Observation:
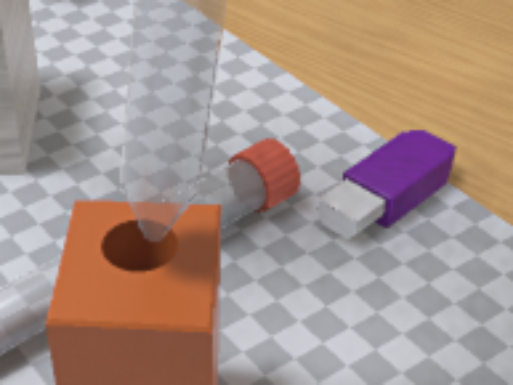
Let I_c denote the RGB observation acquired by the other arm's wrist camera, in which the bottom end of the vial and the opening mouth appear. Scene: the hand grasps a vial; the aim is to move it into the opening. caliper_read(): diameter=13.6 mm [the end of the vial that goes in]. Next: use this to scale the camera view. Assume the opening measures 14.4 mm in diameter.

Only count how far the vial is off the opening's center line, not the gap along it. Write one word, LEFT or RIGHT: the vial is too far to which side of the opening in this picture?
RIGHT
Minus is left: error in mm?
2.7 mm
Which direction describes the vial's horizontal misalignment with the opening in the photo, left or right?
Right
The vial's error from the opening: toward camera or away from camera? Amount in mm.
Toward camera, 2.6 mm.
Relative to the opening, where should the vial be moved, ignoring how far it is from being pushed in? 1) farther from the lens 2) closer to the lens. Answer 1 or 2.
1
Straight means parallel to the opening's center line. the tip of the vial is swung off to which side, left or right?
left
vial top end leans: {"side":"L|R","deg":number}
{"side":"R","deg":6.8}
